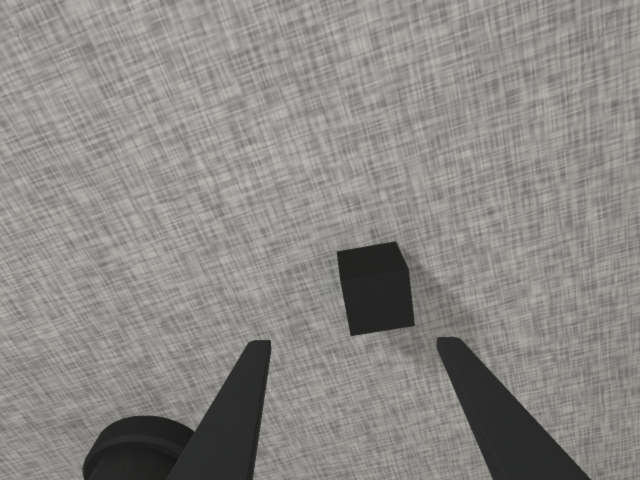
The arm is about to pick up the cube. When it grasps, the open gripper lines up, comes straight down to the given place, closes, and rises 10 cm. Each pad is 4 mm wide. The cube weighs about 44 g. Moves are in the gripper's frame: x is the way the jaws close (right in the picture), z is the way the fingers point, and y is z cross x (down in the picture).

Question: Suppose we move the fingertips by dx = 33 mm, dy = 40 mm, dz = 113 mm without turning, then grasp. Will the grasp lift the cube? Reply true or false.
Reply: false

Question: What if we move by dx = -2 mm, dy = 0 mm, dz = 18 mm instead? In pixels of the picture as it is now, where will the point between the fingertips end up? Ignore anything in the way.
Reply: [342, 306]

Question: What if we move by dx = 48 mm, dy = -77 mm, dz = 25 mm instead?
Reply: [541, 29]

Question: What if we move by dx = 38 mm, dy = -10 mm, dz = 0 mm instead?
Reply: [500, 309]

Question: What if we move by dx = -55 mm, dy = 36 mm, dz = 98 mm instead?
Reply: [230, 284]

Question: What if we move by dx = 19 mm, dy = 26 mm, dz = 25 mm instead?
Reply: [399, 358]

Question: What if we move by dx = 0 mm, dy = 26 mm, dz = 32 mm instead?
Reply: [344, 347]

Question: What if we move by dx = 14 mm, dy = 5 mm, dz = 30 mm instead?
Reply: [386, 300]

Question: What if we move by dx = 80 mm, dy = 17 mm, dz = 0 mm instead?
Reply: [628, 386]
